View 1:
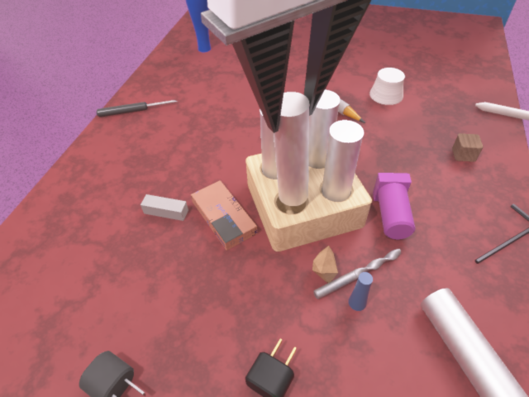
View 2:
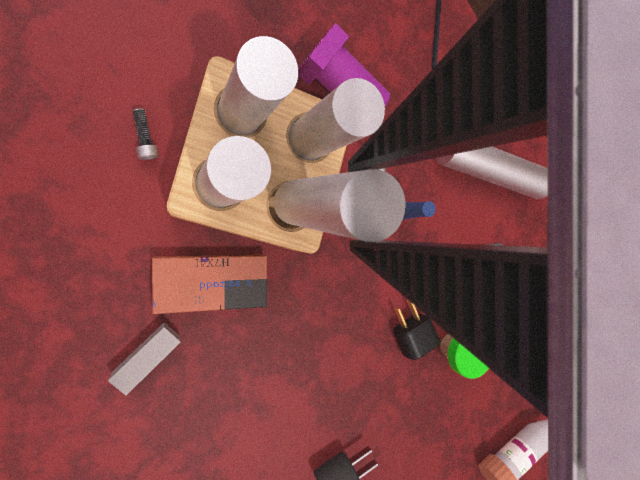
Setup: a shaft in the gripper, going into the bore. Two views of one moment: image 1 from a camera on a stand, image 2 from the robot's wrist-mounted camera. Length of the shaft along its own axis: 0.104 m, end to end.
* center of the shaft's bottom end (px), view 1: [293, 194]
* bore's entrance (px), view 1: [291, 201]
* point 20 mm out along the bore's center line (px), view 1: [292, 186]
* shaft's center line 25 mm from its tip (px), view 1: [292, 176]
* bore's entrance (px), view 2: [291, 206]
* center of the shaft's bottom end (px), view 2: [295, 202]
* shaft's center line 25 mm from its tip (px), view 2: [308, 203]
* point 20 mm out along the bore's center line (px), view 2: [301, 204]
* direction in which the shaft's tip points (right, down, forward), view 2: [-0.34, -0.10, 0.94]
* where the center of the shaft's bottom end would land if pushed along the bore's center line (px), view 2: [291, 203]
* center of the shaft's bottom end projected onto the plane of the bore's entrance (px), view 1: [293, 200]
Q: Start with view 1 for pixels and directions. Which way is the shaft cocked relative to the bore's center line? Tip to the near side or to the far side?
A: far side
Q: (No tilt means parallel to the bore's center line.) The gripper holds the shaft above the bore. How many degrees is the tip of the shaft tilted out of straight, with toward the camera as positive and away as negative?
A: -2°
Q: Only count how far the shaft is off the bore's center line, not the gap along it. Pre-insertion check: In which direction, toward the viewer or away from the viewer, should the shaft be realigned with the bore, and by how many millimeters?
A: Toward the viewer, 1.2 mm
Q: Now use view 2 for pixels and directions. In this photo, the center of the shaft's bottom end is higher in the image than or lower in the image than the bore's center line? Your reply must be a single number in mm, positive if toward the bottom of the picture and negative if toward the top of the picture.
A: -2.0
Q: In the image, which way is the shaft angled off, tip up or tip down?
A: Tip up
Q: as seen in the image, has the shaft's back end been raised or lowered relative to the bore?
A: it's been lowered.
